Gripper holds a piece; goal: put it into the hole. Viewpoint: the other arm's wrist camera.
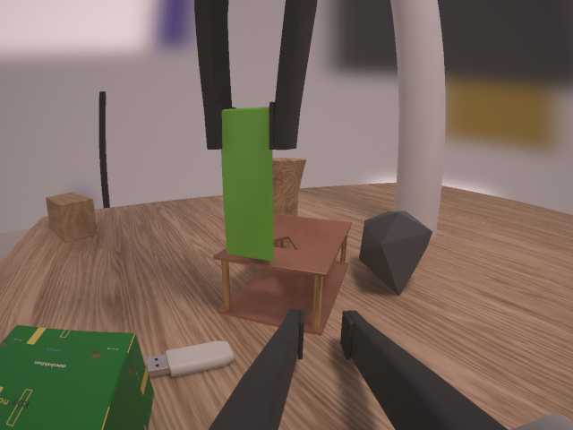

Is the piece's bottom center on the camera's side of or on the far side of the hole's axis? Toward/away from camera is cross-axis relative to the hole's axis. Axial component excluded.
camera's side
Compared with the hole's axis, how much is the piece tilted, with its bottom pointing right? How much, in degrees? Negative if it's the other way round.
+1
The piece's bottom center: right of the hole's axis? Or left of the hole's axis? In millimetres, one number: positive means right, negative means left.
-16.5
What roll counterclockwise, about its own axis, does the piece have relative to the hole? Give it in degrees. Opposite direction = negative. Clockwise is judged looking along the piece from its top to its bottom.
0
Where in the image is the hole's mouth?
[280, 243]
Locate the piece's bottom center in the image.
[255, 252]
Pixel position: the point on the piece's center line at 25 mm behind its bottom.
[254, 214]
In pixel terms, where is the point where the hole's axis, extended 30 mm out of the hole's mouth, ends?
[280, 202]
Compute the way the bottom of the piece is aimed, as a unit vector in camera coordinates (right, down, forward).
[0.00, 0.95, 0.31]
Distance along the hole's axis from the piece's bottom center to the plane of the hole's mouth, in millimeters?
4.5 mm
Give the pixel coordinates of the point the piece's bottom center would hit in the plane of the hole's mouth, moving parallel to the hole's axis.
[256, 259]
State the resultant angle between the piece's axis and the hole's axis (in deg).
3
